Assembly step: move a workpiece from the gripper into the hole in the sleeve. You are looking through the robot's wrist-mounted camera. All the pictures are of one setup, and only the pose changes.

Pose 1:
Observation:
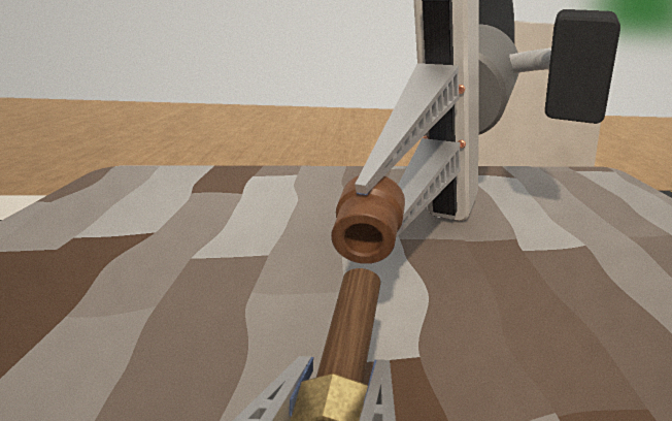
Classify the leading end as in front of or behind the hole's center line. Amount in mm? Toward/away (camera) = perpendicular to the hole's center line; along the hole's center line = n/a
8.1 mm behind
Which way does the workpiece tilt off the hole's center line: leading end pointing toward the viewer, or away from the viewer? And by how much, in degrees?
7° toward

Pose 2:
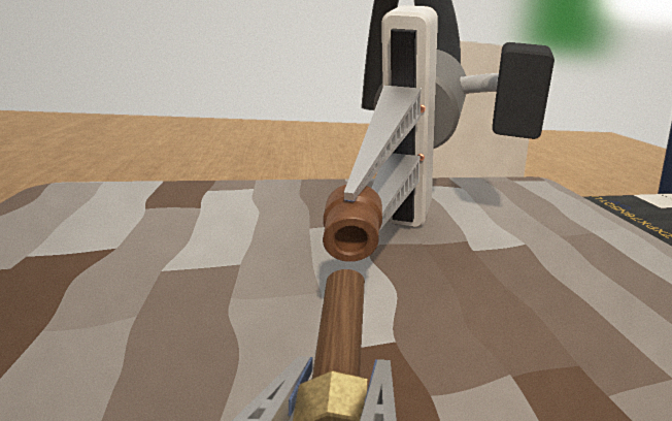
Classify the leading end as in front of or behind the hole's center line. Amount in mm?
5.9 mm in front
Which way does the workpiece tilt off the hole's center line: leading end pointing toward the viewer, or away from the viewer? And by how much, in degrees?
7° toward

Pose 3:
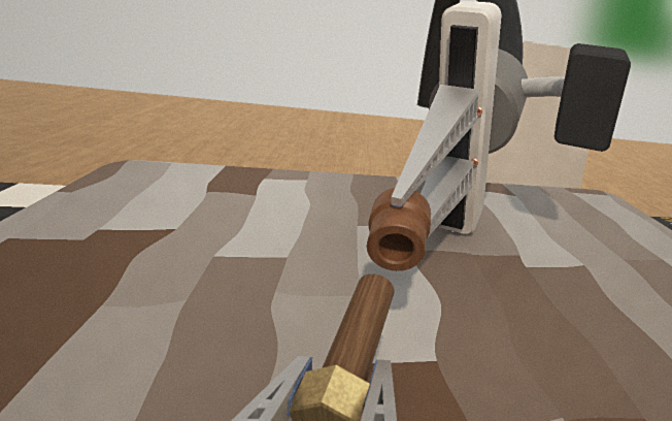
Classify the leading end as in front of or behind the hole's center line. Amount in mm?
1.6 mm behind
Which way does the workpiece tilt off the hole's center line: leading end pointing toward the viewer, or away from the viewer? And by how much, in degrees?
2° toward

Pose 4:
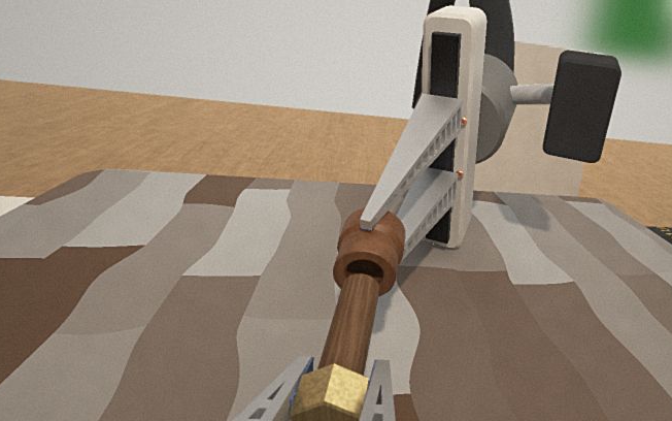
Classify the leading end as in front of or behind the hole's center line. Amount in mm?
0.0 mm
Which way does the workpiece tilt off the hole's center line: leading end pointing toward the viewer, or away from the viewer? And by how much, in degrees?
0°
